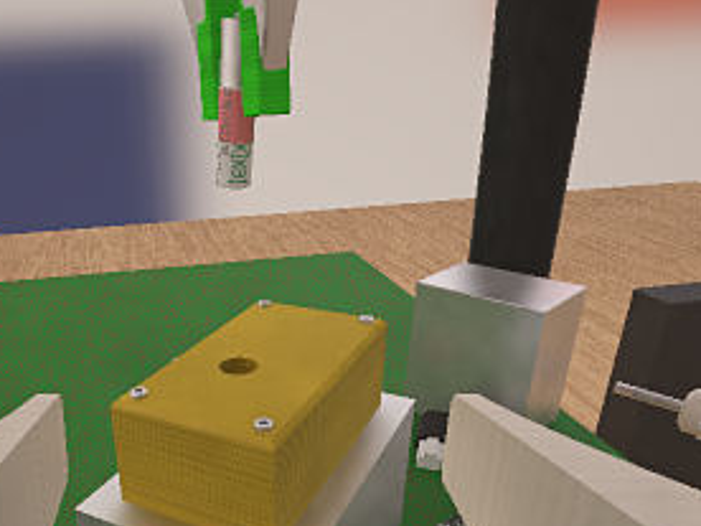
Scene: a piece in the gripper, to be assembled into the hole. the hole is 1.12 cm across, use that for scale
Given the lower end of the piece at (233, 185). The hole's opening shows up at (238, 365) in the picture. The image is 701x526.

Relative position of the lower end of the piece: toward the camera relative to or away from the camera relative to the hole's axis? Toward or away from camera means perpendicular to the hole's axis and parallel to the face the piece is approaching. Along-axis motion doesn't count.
Away

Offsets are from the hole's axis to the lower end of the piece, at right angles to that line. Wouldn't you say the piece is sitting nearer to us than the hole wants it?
No

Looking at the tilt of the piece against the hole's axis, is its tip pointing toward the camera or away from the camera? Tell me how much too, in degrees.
Away, 2°

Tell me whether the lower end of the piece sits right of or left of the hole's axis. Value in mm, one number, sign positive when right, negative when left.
-0.2

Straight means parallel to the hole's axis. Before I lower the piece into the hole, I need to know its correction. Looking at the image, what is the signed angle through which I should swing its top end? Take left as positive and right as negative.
4°

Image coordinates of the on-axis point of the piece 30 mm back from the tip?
(238, 75)

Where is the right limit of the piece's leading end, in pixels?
(250, 186)

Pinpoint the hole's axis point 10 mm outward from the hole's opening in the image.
(237, 332)

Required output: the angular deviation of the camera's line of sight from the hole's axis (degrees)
65°

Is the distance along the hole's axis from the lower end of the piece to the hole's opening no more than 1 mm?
No

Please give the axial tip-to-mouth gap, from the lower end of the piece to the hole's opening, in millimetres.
42.0 mm

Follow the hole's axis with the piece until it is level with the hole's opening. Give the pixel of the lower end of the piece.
(236, 315)

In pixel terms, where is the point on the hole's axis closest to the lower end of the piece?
(234, 214)

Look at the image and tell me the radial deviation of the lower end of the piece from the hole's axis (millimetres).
38.9 mm

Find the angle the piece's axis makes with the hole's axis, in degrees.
4°
